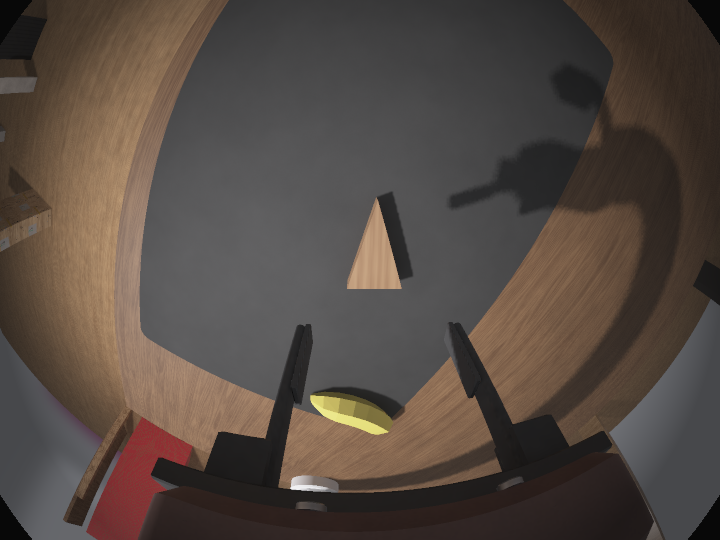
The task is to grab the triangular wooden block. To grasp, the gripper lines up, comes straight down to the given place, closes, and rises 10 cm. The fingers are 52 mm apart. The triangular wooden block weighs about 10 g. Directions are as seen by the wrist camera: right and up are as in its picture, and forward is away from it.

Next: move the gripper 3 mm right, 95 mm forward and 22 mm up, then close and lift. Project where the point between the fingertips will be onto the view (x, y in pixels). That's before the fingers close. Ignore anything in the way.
(374, 273)

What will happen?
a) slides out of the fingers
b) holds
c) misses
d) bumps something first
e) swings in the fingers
b

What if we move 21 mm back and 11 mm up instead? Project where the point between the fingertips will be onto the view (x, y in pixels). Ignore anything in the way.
(386, 313)

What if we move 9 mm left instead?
(356, 332)

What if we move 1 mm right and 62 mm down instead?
(380, 459)

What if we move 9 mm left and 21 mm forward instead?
(357, 322)
